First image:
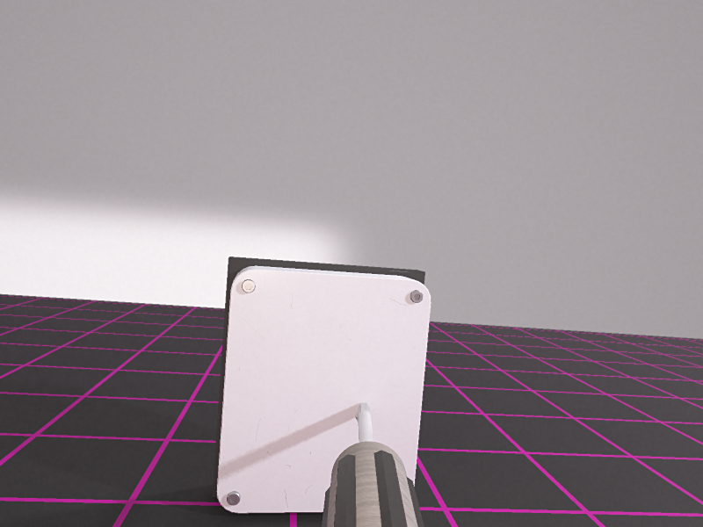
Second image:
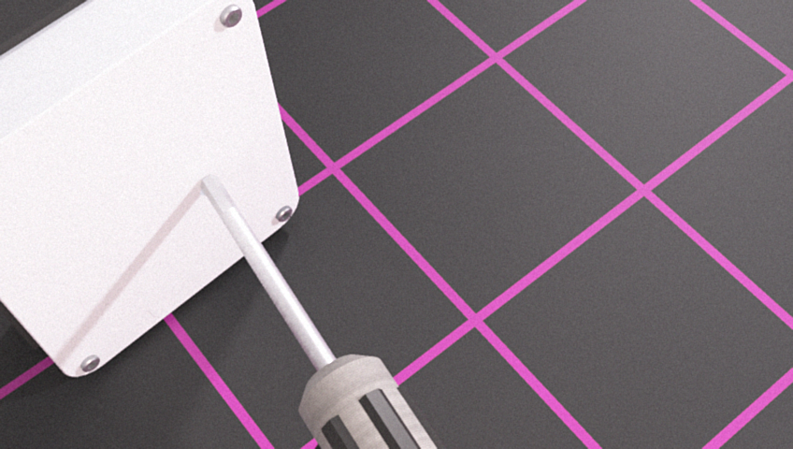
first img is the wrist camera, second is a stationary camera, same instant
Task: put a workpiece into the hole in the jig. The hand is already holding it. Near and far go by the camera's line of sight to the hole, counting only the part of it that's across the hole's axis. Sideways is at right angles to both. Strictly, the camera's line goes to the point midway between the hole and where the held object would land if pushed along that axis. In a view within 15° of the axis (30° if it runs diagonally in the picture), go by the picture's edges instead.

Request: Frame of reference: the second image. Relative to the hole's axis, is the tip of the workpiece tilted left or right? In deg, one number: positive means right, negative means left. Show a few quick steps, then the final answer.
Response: Tip at (208, 180)
50 mm back along its center line: (329, 368)
If it were straight, that would be at (368, 342)
The difference has a component of 46.1 px left
At about 5.41 px/mm, that's 46.1 / 5.41 = 8.5 mm
Its tail end leans asin(8.5 / 50) = 10° that way, so its tip points right
Answer: 10

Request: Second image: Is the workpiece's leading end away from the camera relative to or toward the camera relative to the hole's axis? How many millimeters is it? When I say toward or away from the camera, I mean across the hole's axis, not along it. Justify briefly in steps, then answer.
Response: The second image: tip at (208, 180), hole at (208, 188)
The first image: tip at (363, 407), hole at (361, 416)
Let g be the gap along the axis, d the offset away from the second image's camera, and s the offset to the right in the second image
s ≈ 1.1 mm
In the second image it looks -1.2 mm out along the axis: 0.85 g + 0.53 d = -1.2
In the first image it looks -2.1 mm out along the axis: 0.38 g + 0.87 d + 0.32 s = -2.1
Solving: g = 0.5 mm, d = -3.0 mm
Answer: 3.0 mm toward

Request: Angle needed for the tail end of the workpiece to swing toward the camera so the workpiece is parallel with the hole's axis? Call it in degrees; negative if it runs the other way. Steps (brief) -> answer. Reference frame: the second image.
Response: If it were straight, the workpiece would be seen about 58° from end-on
It's seen about 55° from end-on
Its tail end leans 58 - 55 = 3° toward the camera, so its tip points away from the camera
Answer: -3
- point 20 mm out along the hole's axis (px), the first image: (374, 439)
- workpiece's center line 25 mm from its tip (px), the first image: (365, 434)
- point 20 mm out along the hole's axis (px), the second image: (267, 248)
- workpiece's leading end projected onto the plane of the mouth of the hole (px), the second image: (206, 178)
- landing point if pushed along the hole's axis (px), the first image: (363, 407)

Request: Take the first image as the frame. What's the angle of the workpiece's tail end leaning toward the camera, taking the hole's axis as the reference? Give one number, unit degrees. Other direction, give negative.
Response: 6

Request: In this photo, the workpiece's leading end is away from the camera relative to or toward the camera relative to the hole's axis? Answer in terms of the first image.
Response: toward

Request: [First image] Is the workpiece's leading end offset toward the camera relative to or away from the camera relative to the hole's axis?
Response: toward
